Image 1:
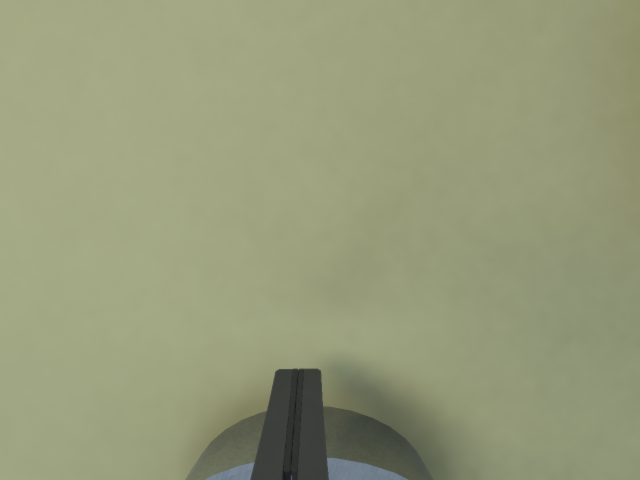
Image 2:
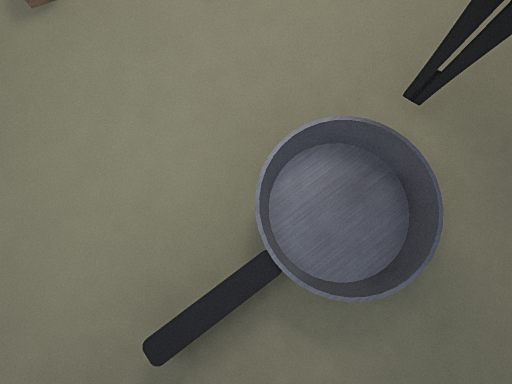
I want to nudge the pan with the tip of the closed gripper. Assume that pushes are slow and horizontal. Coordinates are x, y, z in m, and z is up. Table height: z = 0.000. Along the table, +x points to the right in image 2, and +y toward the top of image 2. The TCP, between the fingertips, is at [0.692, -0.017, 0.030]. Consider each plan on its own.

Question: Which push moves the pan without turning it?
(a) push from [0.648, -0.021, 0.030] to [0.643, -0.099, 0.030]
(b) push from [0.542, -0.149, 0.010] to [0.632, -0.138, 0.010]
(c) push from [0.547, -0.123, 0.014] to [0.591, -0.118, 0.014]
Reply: (c)

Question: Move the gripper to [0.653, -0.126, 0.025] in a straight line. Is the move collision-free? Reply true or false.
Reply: false

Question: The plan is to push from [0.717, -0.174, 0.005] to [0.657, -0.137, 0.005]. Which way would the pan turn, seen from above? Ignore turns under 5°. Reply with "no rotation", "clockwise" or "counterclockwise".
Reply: no rotation

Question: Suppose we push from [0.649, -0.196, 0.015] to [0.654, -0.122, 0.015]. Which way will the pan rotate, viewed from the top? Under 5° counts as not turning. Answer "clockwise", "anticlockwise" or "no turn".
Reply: anticlockwise

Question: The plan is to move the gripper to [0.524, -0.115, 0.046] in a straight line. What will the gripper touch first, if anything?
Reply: The pan

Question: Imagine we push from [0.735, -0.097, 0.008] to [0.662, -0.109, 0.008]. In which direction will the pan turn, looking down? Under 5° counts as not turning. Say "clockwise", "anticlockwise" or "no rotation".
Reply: no rotation

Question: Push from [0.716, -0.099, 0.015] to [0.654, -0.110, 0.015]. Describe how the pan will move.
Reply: It slides along with almost no turn.

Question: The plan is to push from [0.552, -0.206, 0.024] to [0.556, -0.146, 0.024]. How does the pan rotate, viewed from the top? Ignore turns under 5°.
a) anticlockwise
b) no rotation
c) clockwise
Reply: c

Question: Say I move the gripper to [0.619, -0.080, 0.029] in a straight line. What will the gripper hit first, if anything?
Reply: The pan

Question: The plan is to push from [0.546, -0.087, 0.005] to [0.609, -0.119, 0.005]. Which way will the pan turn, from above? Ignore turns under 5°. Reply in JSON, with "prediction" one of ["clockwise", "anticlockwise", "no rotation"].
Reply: {"prediction": "anticlockwise"}
